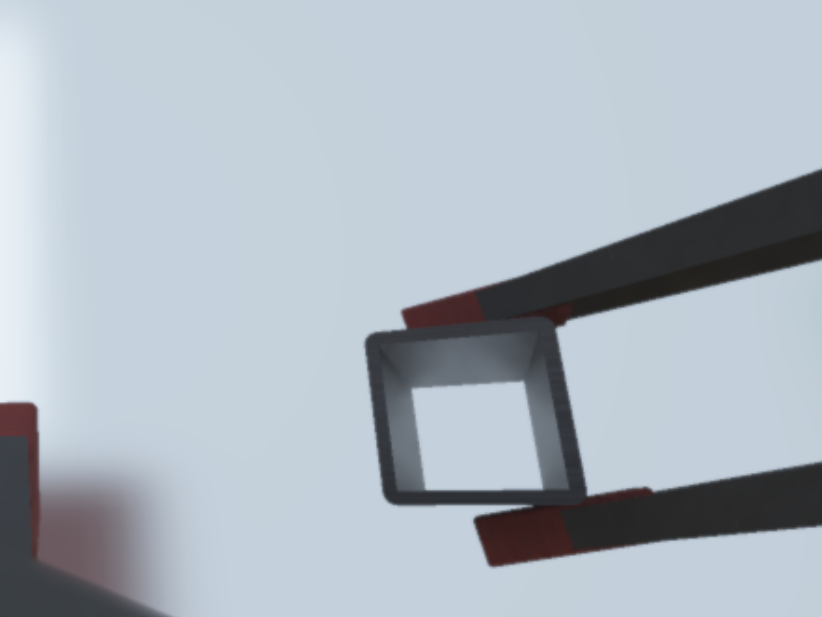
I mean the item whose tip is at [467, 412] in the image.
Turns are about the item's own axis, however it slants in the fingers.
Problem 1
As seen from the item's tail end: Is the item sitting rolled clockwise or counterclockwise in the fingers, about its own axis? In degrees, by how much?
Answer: 10° counterclockwise

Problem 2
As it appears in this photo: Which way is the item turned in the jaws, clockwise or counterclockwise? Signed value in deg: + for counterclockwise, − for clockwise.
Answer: -10

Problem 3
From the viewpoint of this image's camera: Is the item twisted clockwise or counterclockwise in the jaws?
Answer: Clockwise

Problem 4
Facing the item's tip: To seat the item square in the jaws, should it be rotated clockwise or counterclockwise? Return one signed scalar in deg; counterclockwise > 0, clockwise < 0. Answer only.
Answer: +10
